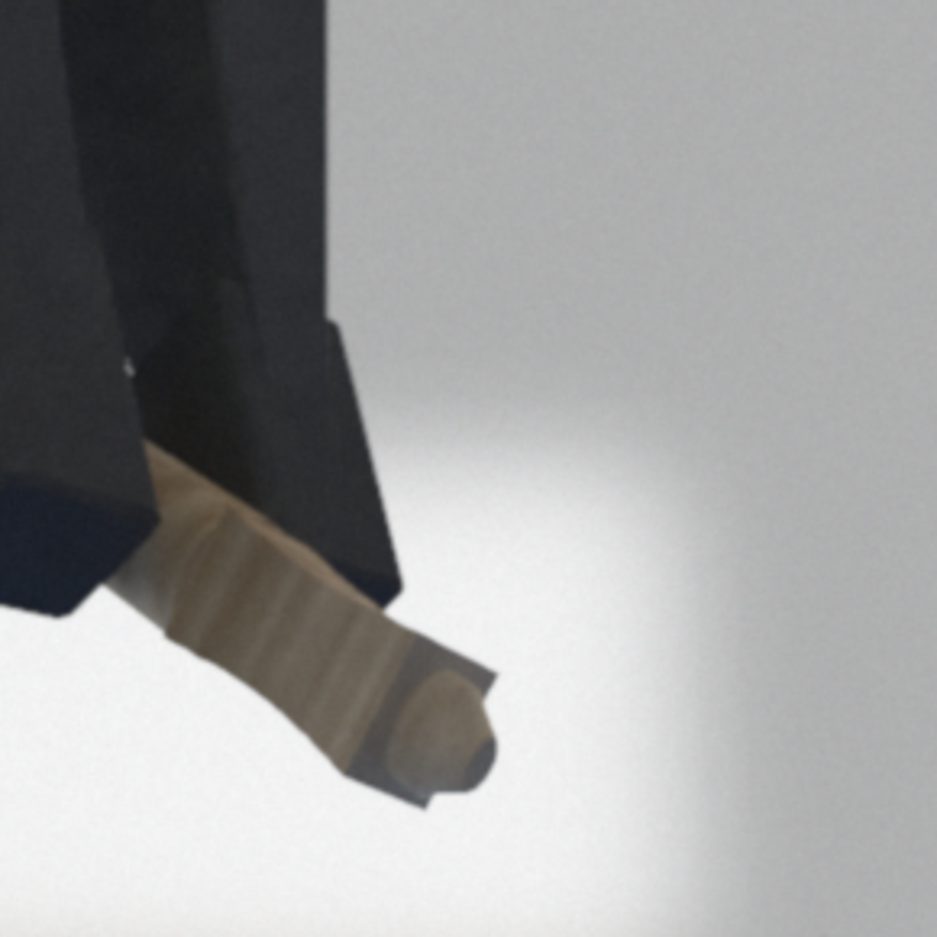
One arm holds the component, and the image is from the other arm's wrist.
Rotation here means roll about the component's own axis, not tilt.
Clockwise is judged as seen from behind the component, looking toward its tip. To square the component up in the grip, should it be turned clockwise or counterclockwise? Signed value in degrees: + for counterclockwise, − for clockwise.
-10
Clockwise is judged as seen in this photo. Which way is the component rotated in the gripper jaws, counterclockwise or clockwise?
clockwise
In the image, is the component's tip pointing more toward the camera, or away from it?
toward
